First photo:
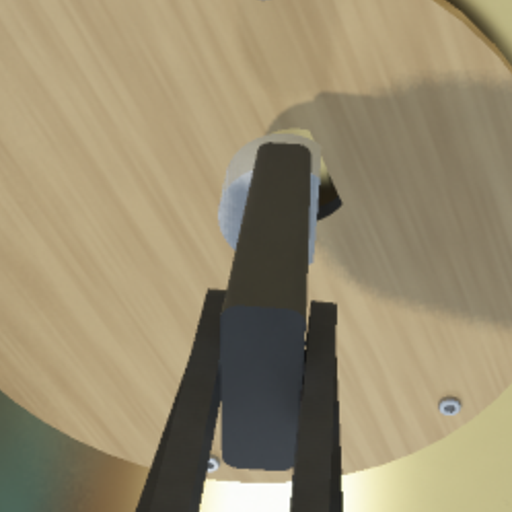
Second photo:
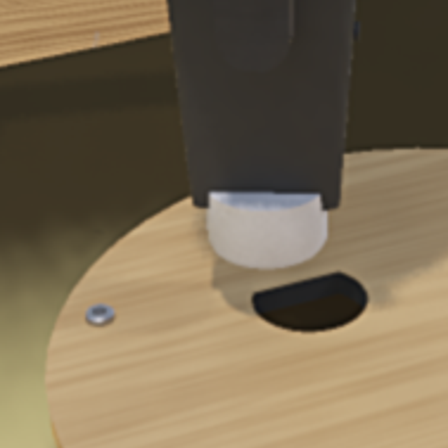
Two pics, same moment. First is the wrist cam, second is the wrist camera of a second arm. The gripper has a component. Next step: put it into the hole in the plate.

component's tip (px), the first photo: (284, 183)
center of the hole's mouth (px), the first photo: (296, 178)
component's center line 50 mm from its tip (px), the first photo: (261, 393)
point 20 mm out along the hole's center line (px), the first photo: (289, 239)
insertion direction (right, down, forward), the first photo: [0.05, -0.63, 0.78]
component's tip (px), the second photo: (267, 238)
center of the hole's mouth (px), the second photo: (309, 298)
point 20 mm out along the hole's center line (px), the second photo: (308, 199)
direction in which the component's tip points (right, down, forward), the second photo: [0.01, 0.77, 0.64]
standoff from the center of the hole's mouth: 13.2 mm
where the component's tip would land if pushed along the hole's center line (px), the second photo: (269, 303)
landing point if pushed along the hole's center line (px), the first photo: (290, 144)
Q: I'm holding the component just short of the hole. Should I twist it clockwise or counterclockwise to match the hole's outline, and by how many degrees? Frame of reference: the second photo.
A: Counterclockwise, 26 degrees.
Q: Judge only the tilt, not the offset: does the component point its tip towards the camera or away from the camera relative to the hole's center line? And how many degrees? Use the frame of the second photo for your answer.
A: towards, 1 deg
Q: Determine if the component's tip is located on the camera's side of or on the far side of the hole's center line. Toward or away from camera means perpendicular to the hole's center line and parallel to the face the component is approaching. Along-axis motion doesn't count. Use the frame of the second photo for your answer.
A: camera's side
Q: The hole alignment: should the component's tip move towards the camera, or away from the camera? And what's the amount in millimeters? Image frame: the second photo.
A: away, 1.1 mm
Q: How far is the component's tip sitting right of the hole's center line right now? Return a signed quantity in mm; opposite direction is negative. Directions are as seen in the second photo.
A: -7.1
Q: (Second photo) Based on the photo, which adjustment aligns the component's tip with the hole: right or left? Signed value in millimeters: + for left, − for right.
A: -7.1
